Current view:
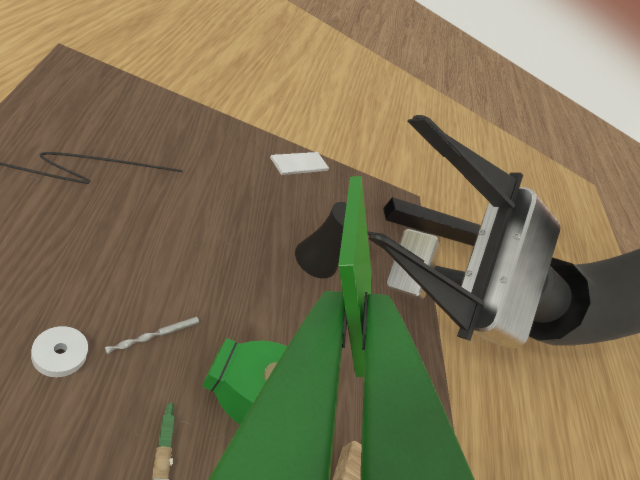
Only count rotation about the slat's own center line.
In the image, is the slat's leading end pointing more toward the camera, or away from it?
away
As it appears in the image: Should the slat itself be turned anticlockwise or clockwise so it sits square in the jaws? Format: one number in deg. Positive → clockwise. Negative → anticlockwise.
8.6
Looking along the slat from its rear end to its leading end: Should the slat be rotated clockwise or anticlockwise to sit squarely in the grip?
clockwise
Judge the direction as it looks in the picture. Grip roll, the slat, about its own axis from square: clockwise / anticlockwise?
anticlockwise
